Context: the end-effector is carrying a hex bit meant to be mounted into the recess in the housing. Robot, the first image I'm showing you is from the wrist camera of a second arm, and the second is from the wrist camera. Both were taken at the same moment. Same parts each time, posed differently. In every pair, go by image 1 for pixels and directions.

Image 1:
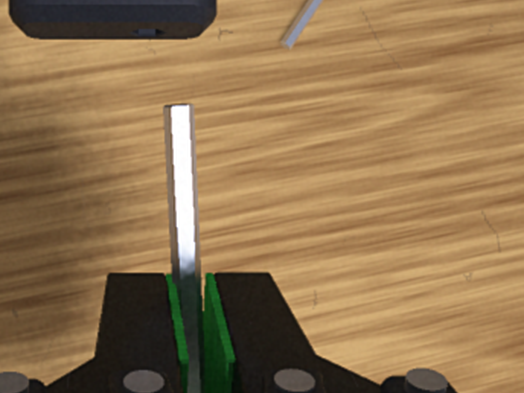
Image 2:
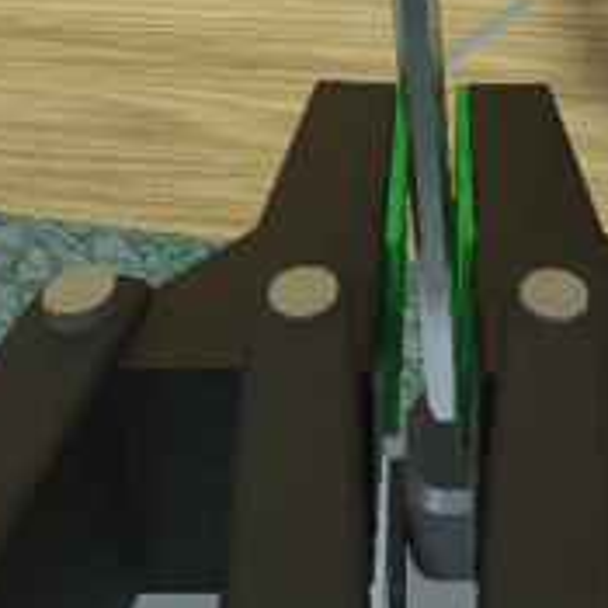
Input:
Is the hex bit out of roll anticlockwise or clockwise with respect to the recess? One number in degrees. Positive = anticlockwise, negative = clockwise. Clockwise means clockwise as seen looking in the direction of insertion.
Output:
-1
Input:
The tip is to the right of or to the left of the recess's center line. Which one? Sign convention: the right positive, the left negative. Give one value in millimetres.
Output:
4.1
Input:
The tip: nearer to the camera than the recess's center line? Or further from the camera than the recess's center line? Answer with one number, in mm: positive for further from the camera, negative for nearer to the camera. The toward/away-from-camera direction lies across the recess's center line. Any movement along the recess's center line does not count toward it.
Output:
0.0
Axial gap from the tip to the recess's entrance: 9.7 mm

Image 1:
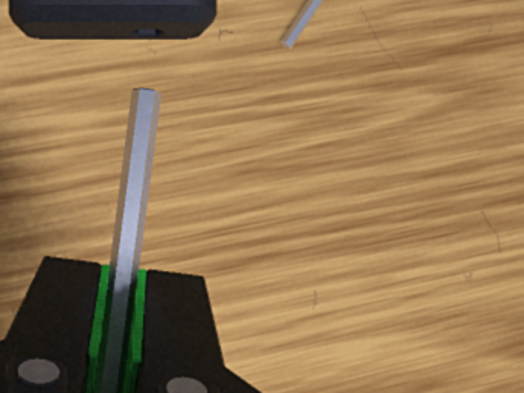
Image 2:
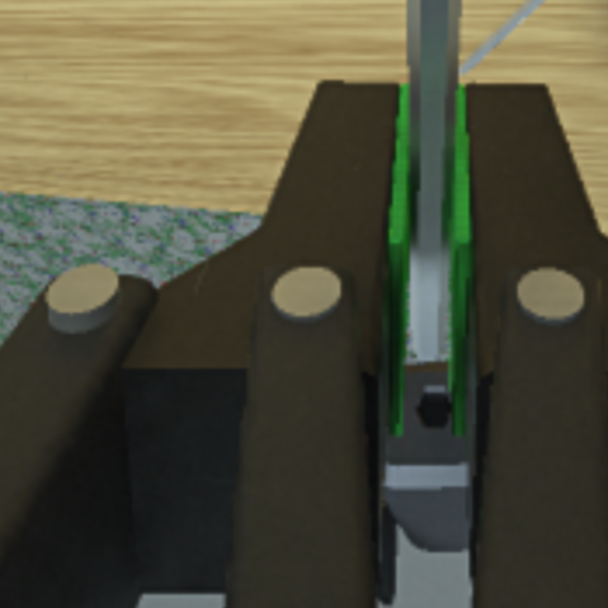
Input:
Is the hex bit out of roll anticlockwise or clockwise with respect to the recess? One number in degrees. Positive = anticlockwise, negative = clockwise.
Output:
0
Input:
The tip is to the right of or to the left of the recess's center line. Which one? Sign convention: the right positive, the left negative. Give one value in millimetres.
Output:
-0.1
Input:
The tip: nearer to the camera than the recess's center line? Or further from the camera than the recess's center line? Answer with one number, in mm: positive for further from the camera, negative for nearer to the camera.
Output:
4.8
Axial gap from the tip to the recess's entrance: 7.0 mm
